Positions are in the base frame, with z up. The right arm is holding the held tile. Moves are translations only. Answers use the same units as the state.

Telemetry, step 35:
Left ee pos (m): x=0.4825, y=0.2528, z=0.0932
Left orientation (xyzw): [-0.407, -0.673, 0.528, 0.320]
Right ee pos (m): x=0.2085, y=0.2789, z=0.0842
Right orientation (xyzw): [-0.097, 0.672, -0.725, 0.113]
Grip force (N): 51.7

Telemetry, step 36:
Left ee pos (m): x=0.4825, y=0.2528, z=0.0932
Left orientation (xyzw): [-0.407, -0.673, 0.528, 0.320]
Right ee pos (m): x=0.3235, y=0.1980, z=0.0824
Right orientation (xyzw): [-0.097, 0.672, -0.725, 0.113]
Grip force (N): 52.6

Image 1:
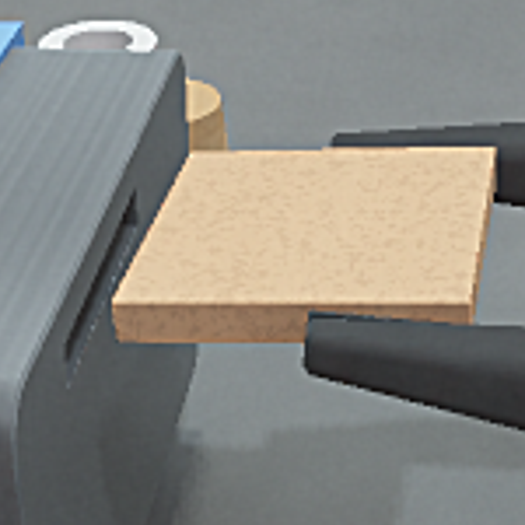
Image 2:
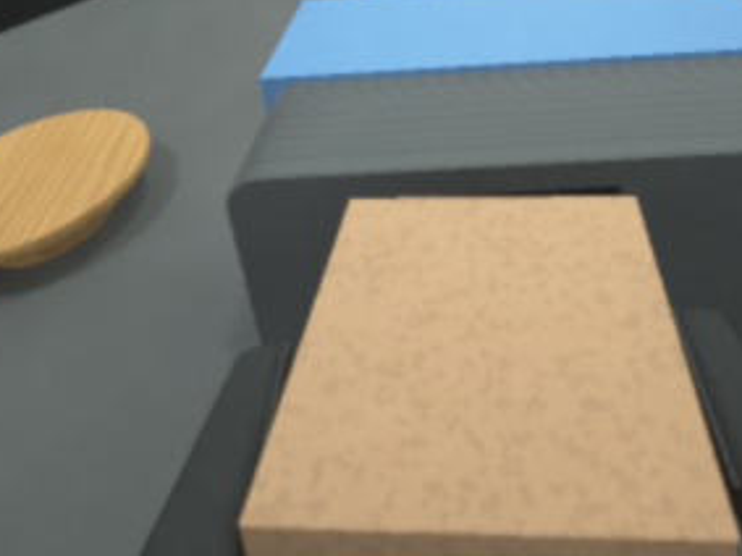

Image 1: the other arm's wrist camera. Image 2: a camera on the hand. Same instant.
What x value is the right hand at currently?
0.3235 m
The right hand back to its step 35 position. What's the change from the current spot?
x=-0.1150, y=0.0809, z=0.0018
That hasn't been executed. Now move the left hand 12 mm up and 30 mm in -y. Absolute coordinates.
x=0.4825, y=0.2228, z=0.1052
